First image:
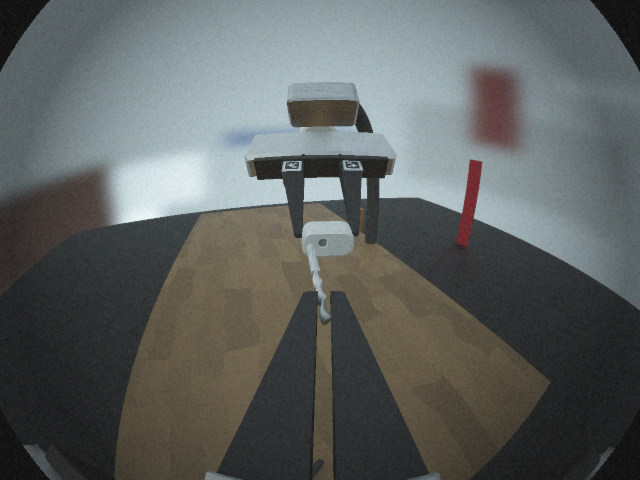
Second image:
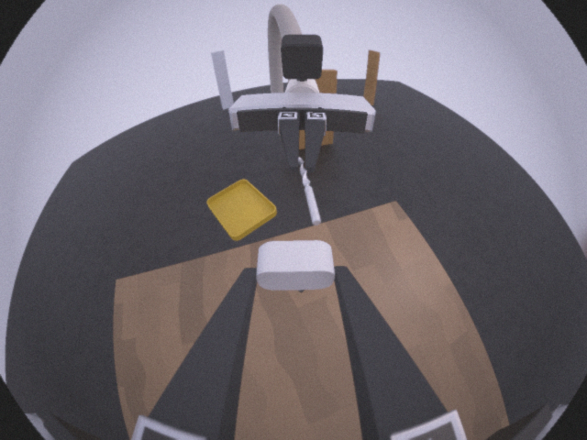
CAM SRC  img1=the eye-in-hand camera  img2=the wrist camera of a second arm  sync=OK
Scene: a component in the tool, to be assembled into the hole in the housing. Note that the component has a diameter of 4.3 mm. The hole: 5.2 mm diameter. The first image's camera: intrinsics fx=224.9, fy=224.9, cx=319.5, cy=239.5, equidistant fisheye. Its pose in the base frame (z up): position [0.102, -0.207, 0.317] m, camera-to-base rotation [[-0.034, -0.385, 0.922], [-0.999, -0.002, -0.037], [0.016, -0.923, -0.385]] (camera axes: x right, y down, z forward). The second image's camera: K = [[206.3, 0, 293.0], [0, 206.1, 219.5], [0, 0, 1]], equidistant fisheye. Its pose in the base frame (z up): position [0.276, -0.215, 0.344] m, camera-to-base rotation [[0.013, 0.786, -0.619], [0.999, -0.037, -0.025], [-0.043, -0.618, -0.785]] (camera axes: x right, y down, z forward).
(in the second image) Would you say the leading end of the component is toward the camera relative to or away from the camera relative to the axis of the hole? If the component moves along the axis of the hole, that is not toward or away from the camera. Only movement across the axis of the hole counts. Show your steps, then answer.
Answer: The second image: leading end at (316, 222), hole at (301, 248)
The first image: leading end at (310, 246), hole at (323, 243)
Let g be the gap along the axis, d the offset away from the second image's camera, and s the offset to the right in the second image
s ≈ 8.0 mm
In the second image it looks 11.9 mm out along the axis: 0.84 g - 0.55 d + 0.03 s = 11.9
In the first image it looks 1.2 mm out along the axis: 0.45 g + 0.88 d - 0.16 s = 1.2
Solving: g = 11.8 mm, d = -3.2 mm
Answer: toward

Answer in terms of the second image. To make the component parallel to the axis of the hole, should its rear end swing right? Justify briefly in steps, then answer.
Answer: Leading end at (316, 222)
50 mm back along its center line: (301, 164)
If it were straight, that would be at (309, 164)
The difference has a component of 7.9 px left
At about 1.53 px/mm, that's 7.9 / 1.53 = 5.2 mm
Its rear end leans asin(5.2 / 50) = 6° that way, so its leading end points right
Answer: yes

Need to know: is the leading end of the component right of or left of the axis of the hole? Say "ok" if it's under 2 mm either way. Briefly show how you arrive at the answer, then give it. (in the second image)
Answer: Leading end at (316, 222), hole at (301, 248)
Gap along the axis ≈ 11.8 mm
Pushed straight in, it lands at (319, 243)
Its miss has a component of 17.8 px right
Scale that way ≈ 2.22 px/mm
Offset = 17.8 / 2.22 = 8.0 mm
Answer: right

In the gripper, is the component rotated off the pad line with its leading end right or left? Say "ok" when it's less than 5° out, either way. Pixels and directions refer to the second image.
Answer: right
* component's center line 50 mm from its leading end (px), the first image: (323, 308)
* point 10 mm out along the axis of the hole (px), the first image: (323, 251)
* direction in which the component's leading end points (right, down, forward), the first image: [-0.14, -0.43, 0.89]
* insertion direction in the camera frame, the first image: [-0.03, -0.43, 0.90]
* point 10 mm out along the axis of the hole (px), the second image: (300, 231)
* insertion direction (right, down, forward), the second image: [0.01, 0.75, -0.66]
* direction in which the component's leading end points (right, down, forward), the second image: [0.12, 0.75, -0.66]
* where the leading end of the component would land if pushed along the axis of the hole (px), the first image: (310, 237)
